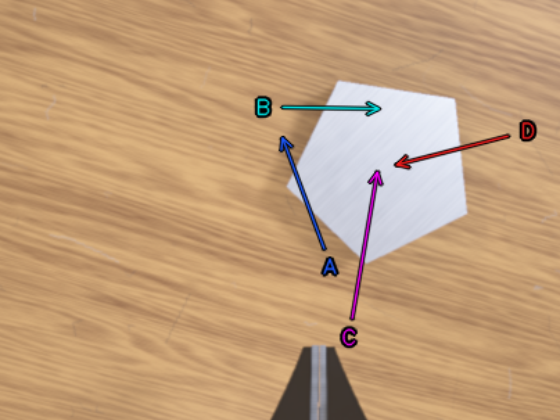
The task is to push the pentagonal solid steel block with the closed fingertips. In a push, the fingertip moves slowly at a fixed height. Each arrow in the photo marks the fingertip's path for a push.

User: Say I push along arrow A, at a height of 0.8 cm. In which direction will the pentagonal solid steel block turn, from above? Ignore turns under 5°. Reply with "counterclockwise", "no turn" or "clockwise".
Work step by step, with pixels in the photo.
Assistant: The push goes from [324, 249] to [282, 138].
In the photo, it goes mostly up.
The center of mass is at [379, 168].
The push's line passes left of the center of mass.
Pushing up, left of the center of mass, turns it clockwise.
Answer: clockwise
